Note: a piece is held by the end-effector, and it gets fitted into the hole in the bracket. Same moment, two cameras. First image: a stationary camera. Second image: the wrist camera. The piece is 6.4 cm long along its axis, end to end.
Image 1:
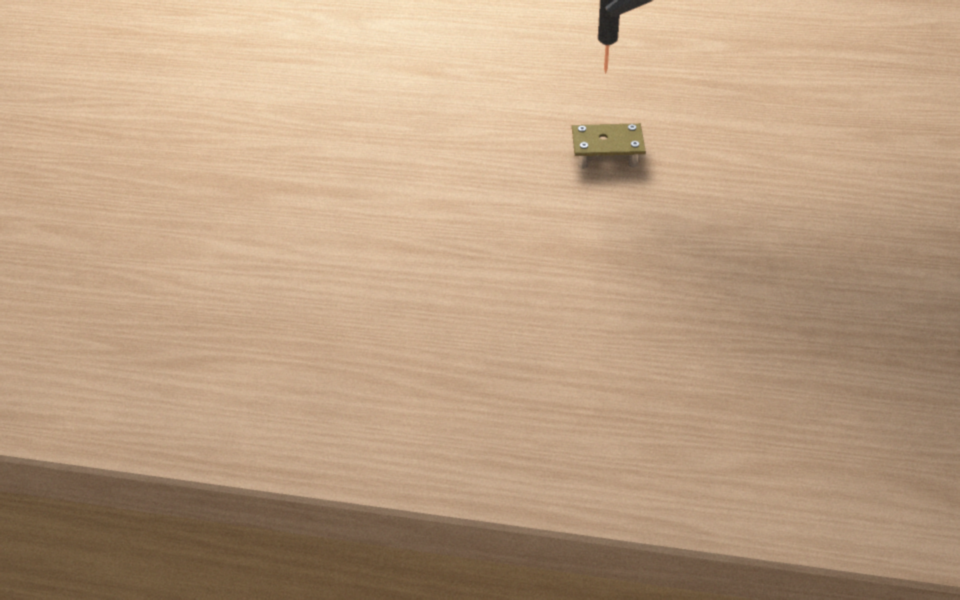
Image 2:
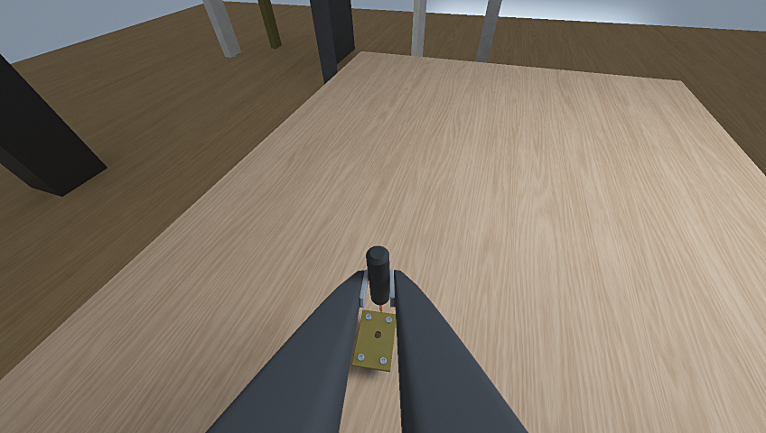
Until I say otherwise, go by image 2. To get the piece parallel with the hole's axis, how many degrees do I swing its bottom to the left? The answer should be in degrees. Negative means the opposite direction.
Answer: 0
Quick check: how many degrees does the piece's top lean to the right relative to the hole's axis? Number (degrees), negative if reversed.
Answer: 0
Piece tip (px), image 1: [605, 73]
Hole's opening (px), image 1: [603, 136]
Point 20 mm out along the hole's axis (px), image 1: [605, 106]
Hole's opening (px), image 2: [377, 334]
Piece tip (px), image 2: [381, 311]
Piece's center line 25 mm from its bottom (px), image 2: [380, 293]
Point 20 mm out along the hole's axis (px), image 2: [376, 323]
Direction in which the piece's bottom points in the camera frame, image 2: [0.02, 0.67, 0.74]
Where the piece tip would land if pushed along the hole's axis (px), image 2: [382, 334]
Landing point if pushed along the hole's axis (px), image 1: [601, 132]
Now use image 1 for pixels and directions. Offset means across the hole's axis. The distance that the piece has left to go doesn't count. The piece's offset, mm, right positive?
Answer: -1.1 mm
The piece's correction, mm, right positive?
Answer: 1.1 mm
